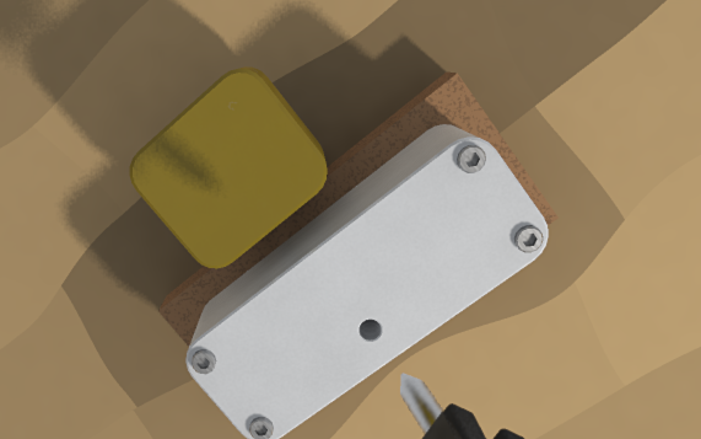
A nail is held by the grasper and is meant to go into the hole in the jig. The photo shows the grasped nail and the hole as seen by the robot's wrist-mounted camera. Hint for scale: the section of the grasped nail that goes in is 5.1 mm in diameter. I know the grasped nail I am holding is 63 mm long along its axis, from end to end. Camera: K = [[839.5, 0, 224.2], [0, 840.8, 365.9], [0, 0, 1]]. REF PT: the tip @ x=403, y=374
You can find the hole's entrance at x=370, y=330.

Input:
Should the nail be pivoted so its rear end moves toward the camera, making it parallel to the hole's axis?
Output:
Yes
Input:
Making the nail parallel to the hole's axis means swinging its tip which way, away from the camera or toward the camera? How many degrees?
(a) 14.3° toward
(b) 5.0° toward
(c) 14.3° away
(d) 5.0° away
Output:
d
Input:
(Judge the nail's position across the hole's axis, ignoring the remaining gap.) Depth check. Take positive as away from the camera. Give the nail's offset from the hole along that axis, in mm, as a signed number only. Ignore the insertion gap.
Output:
-3.4
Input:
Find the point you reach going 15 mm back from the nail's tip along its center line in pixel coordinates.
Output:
x=424, y=407
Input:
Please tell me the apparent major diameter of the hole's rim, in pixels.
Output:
23 px
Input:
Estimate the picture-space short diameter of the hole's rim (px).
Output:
21 px
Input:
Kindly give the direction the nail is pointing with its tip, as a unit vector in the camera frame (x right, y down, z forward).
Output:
[-0.07, -0.39, 0.92]
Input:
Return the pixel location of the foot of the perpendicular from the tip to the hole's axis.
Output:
x=386, y=395
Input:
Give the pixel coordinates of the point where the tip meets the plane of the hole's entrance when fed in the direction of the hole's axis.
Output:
x=382, y=312
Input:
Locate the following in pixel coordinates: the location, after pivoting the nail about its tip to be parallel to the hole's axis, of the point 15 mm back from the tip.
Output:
x=412, y=404
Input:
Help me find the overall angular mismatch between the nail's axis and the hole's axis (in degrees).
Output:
8.9°
